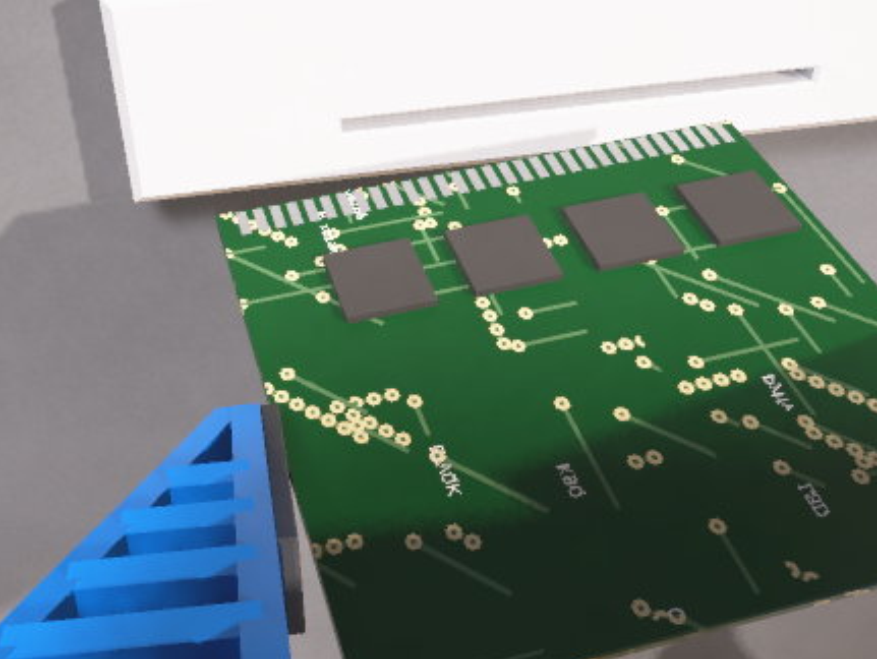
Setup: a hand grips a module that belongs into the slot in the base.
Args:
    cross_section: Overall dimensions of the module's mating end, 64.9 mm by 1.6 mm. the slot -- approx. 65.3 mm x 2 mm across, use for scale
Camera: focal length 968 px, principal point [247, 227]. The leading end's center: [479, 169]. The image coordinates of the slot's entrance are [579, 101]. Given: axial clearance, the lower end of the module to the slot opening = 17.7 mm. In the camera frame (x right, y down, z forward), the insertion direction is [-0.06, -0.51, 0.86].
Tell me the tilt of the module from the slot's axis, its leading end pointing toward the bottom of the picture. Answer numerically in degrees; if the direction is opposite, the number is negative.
-15

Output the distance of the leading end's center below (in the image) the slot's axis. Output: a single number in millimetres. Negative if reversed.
0.8

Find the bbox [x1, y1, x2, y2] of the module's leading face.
[225, 120, 718, 222]

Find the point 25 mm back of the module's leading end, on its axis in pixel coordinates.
[573, 329]

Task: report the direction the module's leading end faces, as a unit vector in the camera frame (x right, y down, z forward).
[-0.22, -0.70, 0.68]

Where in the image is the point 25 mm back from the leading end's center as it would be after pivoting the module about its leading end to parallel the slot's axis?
[548, 285]

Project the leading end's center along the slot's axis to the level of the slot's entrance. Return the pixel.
[444, 110]
